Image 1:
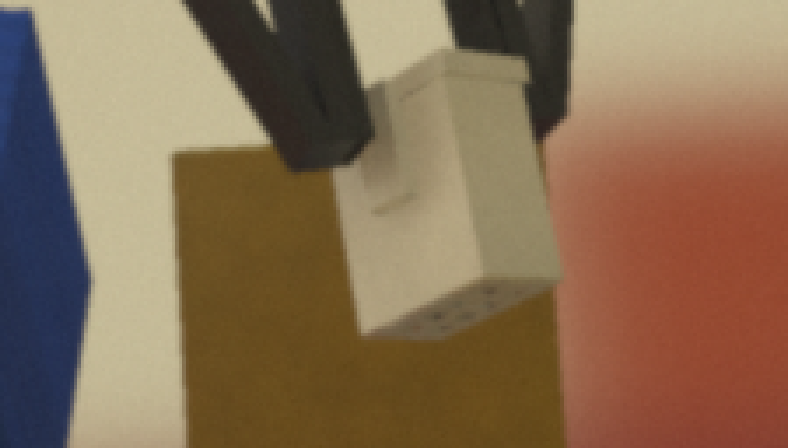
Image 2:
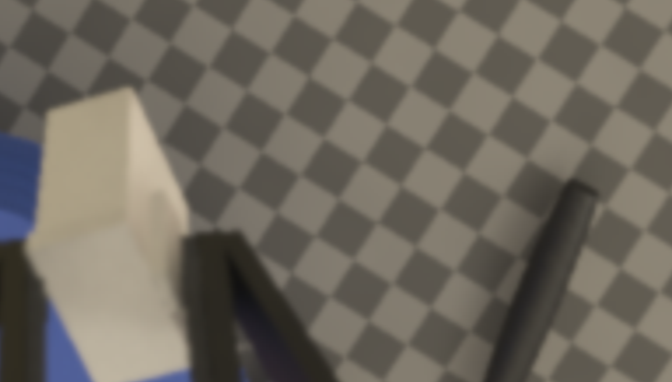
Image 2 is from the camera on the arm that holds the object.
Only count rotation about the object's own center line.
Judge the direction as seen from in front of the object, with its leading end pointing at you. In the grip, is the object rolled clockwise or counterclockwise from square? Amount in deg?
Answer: clockwise, 20°

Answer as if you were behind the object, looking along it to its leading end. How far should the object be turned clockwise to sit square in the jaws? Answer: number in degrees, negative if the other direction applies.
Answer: 20

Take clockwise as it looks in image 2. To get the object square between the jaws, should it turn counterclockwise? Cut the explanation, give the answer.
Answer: no

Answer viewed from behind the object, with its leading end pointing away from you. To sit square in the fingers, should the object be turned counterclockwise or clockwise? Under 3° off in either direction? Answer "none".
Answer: clockwise
